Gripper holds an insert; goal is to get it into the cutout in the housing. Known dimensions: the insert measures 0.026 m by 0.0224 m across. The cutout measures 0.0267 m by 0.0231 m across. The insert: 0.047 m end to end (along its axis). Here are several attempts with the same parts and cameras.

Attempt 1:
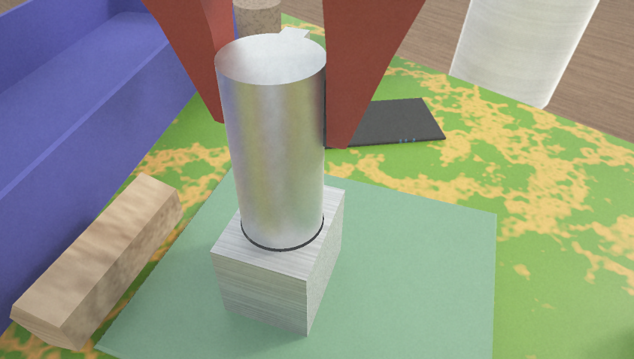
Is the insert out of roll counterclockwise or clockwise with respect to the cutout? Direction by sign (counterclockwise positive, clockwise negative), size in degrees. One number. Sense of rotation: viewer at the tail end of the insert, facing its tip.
0
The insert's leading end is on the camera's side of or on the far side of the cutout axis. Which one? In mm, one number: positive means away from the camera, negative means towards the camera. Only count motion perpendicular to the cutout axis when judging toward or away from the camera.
0.0
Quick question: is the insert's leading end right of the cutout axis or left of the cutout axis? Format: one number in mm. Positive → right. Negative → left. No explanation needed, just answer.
0.0
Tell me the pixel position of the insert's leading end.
(282, 216)
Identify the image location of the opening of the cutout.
(282, 218)
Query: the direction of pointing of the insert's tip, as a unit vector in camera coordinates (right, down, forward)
[-0.01, 0.74, 0.68]

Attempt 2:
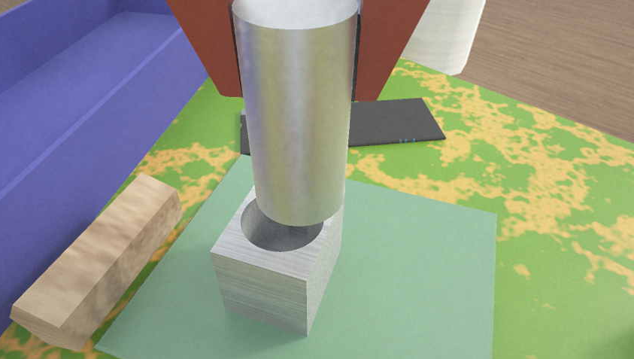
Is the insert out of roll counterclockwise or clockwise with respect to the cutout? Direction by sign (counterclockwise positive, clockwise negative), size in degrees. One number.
14
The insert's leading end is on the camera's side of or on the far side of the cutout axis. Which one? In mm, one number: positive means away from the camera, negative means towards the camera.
-2.4
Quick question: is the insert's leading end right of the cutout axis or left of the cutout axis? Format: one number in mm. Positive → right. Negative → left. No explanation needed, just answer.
5.0
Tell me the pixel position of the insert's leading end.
(300, 193)
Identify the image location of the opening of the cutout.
(282, 218)
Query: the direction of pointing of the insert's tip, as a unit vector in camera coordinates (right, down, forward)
[-0.01, 0.74, 0.68]

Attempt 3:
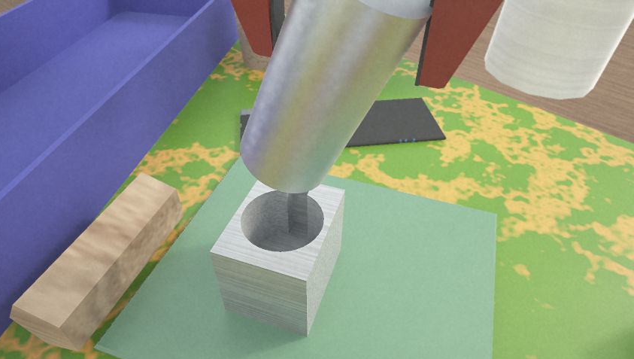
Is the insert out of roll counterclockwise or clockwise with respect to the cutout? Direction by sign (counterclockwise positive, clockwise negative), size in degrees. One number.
-10
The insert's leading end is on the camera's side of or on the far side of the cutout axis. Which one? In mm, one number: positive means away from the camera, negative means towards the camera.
1.2
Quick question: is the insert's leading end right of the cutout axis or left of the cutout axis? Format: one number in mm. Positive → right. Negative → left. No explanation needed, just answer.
1.7
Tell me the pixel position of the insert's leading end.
(285, 155)
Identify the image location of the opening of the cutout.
(282, 218)
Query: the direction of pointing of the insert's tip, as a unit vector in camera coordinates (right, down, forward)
[-0.36, 0.58, 0.73]
